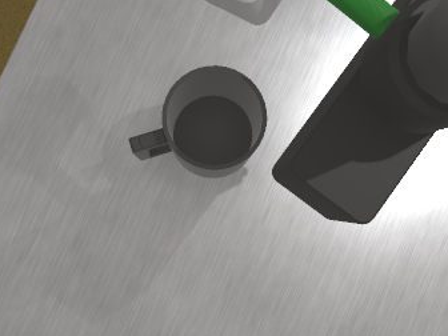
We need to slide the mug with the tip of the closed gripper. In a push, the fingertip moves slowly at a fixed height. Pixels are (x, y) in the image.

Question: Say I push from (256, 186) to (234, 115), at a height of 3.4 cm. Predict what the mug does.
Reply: It slides, and turns counterclockwise by about 40° (seen from above).
